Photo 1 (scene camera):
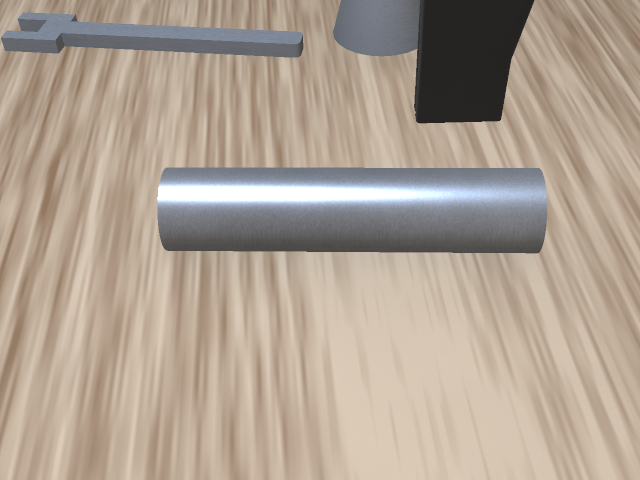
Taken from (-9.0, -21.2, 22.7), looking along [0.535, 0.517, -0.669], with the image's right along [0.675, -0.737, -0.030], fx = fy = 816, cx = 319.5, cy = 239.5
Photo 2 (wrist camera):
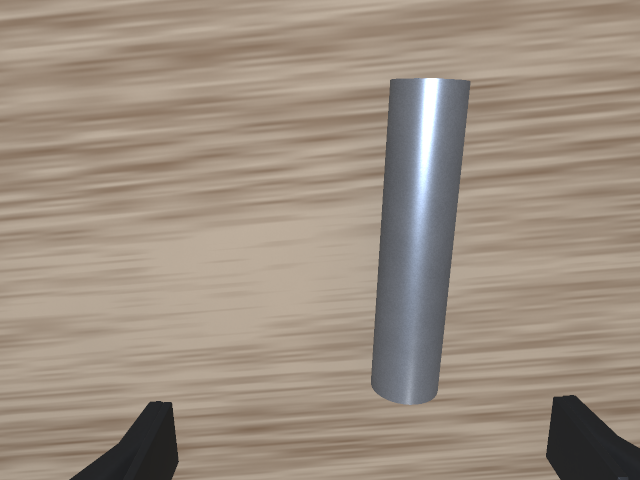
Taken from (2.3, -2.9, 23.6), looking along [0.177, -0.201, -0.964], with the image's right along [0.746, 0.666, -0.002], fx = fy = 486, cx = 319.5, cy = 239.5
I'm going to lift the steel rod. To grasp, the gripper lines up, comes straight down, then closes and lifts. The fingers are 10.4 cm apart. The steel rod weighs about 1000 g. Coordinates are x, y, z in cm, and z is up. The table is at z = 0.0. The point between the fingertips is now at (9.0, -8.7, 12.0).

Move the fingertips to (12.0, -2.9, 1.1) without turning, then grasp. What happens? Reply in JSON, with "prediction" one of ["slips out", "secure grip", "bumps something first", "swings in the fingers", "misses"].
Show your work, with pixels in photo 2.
Open fingertips: (361, 244) and (577, 240)
Their height above the table: 1.1 cm
Way in: clear.
The fingers overlap it by 2.3 cm from their tips.
Width at the pads: 3.3 cm
Once gripped, the pads press on it head-on.
Weight: about 1000 g
Center of mass: (415, 246), 0.1 cm horizontally from the middle of where it's gripped
The pads can hold that.
Answer: {"prediction": "secure grip"}

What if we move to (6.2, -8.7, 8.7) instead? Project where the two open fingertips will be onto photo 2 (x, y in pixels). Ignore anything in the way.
(135, 320) and (448, 315)

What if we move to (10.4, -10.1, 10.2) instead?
(199, 448) and (518, 443)
